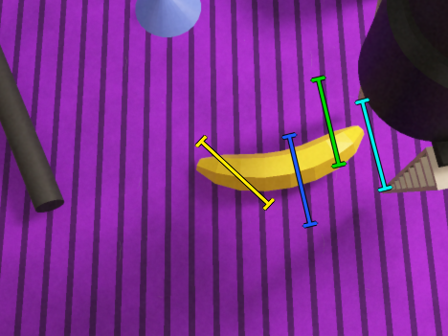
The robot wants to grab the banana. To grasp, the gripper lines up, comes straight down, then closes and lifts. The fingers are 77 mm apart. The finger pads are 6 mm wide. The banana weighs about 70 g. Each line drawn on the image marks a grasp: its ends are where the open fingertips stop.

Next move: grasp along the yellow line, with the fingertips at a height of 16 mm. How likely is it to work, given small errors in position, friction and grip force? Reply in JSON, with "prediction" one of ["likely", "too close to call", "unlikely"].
{"prediction": "unlikely"}
